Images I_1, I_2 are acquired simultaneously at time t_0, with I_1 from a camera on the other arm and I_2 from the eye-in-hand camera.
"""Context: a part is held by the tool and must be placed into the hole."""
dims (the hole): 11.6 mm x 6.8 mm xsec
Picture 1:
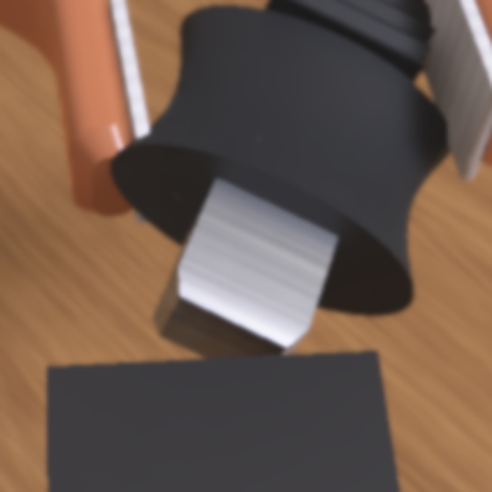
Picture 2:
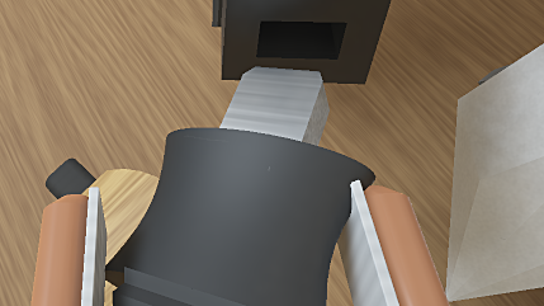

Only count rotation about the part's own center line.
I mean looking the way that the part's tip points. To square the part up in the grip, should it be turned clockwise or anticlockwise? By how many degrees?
21° clockwise
